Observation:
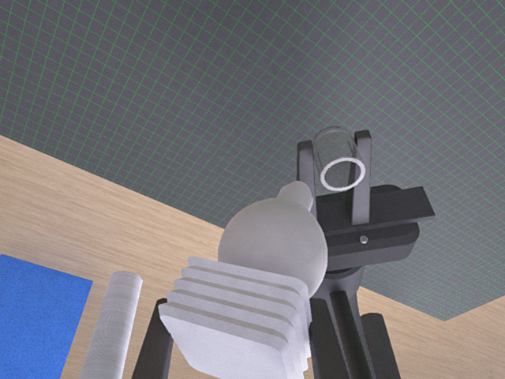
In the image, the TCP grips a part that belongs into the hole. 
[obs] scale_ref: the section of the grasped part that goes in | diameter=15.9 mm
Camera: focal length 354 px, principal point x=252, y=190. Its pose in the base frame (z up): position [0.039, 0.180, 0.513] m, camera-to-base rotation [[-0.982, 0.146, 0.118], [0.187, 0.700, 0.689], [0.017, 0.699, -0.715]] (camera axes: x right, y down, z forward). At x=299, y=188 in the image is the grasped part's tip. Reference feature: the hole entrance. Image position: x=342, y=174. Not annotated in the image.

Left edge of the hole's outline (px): x=325, y=179
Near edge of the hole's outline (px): x=339, y=162
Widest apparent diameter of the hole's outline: 36 px
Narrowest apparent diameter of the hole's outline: 25 px
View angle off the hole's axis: 45°
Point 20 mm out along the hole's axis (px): x=353, y=206
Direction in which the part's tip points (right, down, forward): [0.36, -0.64, 0.68]
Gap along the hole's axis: 0.33 cm
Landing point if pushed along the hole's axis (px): x=298, y=184
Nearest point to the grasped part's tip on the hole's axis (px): x=344, y=179

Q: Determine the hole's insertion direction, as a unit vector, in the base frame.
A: [0.04, -0.01, -1.00]

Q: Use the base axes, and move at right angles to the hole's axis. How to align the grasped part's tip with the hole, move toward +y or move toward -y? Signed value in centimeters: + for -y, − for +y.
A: 0.10

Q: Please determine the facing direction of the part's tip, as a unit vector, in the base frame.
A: [-0.36, 0.09, -0.93]

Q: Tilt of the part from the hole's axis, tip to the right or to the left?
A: Right

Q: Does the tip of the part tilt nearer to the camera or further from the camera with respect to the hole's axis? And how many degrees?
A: 9° further

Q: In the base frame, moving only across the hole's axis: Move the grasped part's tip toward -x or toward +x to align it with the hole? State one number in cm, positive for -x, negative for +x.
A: 2.09
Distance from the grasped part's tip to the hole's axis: 2.10 cm
